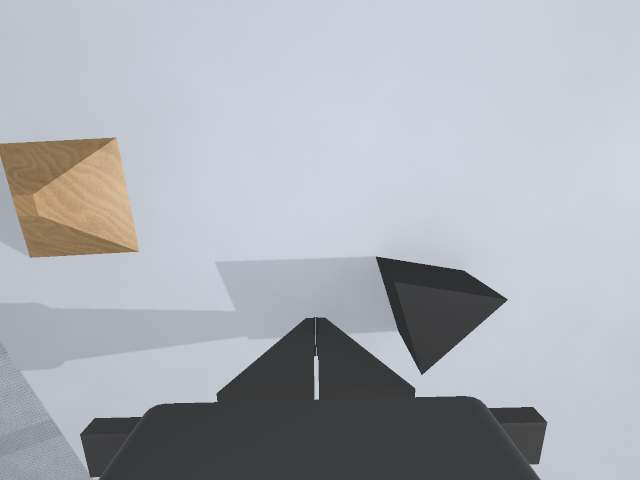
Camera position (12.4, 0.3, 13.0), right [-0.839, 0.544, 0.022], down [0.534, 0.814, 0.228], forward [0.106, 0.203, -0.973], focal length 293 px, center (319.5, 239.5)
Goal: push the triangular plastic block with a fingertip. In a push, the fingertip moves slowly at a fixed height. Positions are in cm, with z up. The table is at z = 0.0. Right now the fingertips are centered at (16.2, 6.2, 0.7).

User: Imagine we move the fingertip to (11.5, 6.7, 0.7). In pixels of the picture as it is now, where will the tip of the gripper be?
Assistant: (408, 281)

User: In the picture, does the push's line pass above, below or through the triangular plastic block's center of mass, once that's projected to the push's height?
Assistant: Above it

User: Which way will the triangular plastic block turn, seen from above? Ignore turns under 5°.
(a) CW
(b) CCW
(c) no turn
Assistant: a

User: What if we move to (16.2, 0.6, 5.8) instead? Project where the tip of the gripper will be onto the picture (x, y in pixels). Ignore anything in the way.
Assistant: (195, 262)

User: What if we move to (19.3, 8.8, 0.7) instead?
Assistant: (290, 397)

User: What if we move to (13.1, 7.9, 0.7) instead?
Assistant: (390, 319)

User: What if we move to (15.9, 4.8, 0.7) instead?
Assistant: (302, 299)
